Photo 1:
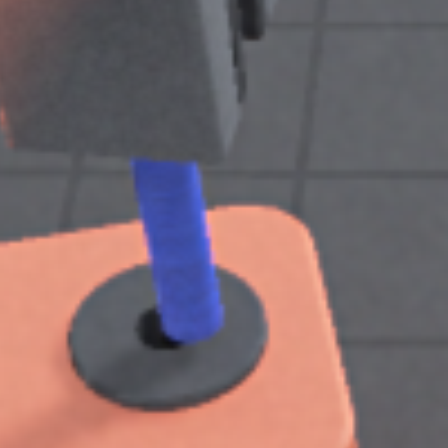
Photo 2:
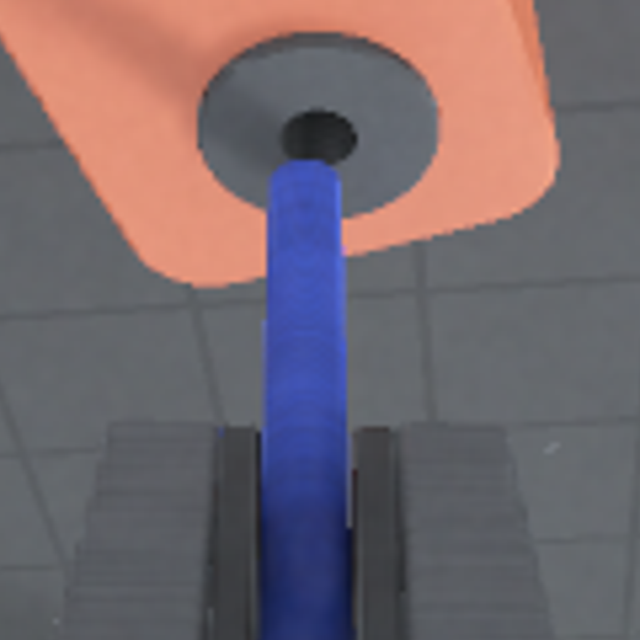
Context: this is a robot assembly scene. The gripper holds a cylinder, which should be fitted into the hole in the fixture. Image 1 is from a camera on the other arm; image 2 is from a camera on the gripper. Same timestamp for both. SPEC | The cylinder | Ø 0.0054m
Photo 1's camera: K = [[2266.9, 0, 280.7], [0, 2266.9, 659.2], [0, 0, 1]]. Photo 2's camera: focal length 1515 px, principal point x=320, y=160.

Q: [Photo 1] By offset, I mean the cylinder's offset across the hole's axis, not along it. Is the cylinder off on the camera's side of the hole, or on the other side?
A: the camera's side

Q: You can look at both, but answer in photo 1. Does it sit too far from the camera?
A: No.

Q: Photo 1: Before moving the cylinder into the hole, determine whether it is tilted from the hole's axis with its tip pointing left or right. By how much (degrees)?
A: right, 1°

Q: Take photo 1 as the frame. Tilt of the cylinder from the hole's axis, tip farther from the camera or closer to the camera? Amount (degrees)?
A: closer, 1°
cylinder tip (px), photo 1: x=193, y=322
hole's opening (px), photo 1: x=166, y=326
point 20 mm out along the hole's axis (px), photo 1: x=138, y=156
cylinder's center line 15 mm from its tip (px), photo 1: x=169, y=194
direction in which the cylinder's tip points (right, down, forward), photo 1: [0.10, 0.60, 0.80]
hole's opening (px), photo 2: x=318, y=139
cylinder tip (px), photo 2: x=304, y=183
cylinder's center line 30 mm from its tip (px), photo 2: x=305, y=522
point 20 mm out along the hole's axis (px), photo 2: x=317, y=348
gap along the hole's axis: 2 mm
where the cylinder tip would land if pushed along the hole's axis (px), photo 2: x=305, y=166
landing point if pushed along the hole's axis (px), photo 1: x=195, y=337
